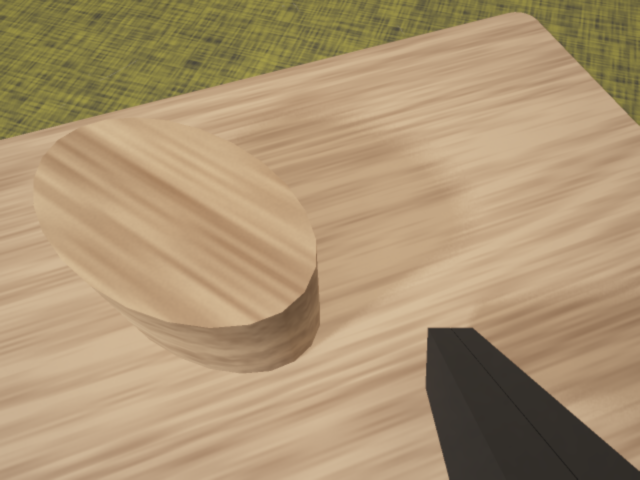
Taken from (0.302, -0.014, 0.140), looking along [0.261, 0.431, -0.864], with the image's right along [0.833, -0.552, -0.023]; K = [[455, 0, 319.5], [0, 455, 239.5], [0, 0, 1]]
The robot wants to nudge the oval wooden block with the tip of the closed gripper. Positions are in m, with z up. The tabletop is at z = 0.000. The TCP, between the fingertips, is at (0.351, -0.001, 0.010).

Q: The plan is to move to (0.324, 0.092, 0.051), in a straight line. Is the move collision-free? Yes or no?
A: No

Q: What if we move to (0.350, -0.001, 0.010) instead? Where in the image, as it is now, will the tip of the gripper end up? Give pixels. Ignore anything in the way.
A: (445, 356)

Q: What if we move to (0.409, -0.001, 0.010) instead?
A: (585, 254)
